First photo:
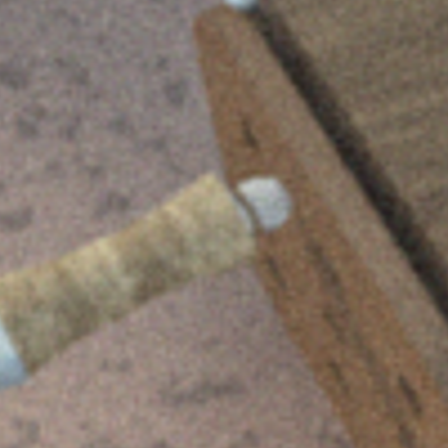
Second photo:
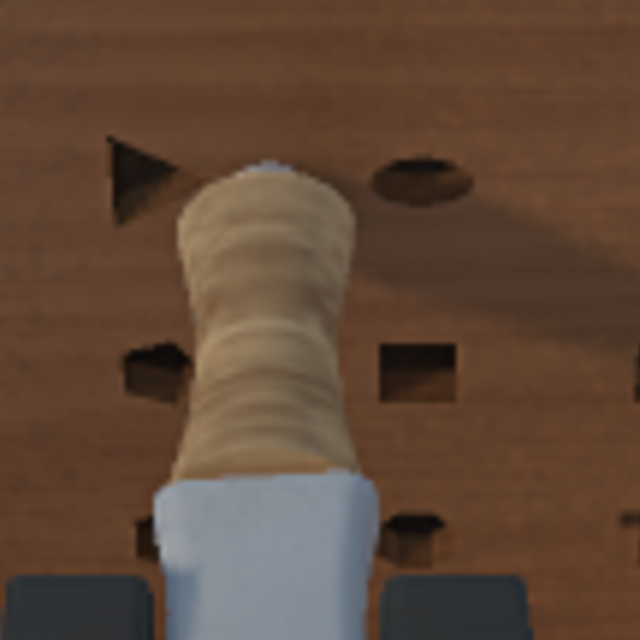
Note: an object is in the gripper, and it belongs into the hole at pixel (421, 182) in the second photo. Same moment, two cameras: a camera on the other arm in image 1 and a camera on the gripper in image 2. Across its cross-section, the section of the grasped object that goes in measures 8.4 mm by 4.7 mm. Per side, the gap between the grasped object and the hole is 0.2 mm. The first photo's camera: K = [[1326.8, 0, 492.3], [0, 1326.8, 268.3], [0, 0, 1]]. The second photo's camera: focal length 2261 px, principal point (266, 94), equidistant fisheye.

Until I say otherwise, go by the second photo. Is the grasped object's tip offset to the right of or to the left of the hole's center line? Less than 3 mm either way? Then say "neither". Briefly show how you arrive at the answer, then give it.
Leading end at (266, 179), hole at (421, 182)
Gap along the axis ≈ 0.3 mm
Pushed straight in, it lands at (266, 177)
Its miss has a component of 155.0 px to the left
Scale that way ≈ 11.79 px/mm
Offset = 155.0 / 11.79 = 13.1 mm
So: left
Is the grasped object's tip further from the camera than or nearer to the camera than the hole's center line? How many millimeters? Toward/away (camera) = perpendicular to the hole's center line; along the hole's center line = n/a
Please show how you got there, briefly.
The second photo: leading end at (266, 179), hole at (421, 182)
The first photo: leading end at (283, 193), hole at (328, 265)
Let g be the gap along the axis, d the offset away from the second photo's camera, and s the offset to the right in the second photo
s ≈ -13.2 mm
In the second photo it looks -0.7 mm out along the axis: 0.61 g + 0.79 d + 0.04 s = -0.7
In the first photo it looks 1.1 mm out along the axis: 0.98 g + 0.16 d - 0.07 s = 1.1
Solving: g = 0.2 mm, d = -0.4 mm
So: 0.4 mm nearer
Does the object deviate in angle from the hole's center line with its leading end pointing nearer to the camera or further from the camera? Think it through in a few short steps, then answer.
If it were straight, the object would be seen about 37° from end-on
It's seen about 34° from end-on
Its rear end leans 37 - 34 = 3° nearer to the camera, so its leading end points further from the camera
So: further
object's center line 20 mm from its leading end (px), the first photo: (156, 255)
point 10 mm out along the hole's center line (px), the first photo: (265, 297)
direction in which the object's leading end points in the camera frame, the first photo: [0.82, -0.45, 0.35]
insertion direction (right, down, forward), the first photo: [0.85, -0.45, 0.28]
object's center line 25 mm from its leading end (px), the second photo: (266, 361)
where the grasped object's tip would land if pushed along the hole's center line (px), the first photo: (284, 192)
